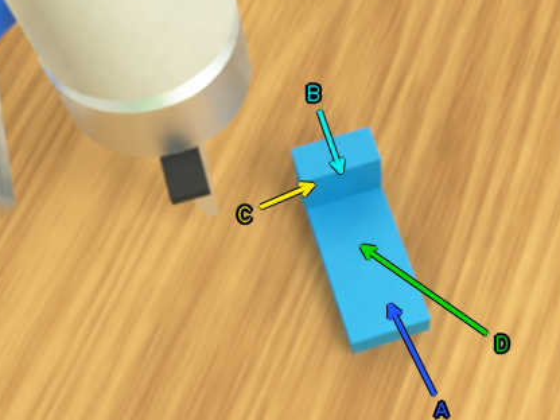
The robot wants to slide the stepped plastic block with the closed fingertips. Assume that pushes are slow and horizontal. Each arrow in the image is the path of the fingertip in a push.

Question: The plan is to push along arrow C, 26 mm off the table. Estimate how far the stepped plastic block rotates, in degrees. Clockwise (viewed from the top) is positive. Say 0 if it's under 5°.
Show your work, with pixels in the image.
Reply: The push goes from (261, 206) to (312, 185).
In the image, it goes mostly right.
The center of mass is at (355, 230). Projected to the push's height, it's at (354, 220).
The push's line passes above the center of mass.
Pushing right, above the center of mass, turns it clockwise.
Answer: 10
